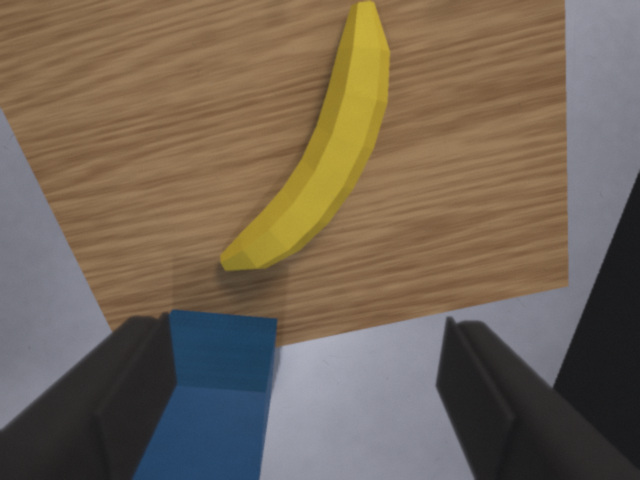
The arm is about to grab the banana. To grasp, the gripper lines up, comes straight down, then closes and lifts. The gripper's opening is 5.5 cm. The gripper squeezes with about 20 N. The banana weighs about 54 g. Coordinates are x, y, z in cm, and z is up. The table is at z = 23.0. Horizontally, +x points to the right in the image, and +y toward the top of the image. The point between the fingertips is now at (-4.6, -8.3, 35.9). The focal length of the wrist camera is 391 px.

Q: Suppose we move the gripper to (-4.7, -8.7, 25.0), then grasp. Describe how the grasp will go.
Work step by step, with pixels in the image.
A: Open fingertips: (251, 215) and (368, 217)
Their height above the table: 2.0 cm
Way in: clear.
The fingers overlap it by 0.4 cm from their tips.
They meet a corner or a slope.
That's too steep for friction to hold.
Answer: It slips out of the fingers as they lift.

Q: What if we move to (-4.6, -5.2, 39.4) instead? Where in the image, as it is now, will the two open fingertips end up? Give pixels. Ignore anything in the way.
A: (4, 298) and (585, 307)

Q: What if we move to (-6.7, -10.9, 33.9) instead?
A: (134, 385) and (335, 387)

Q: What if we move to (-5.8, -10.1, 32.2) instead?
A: (185, 324) and (362, 327)

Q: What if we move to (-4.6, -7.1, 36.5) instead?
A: (153, 315) and (457, 320)
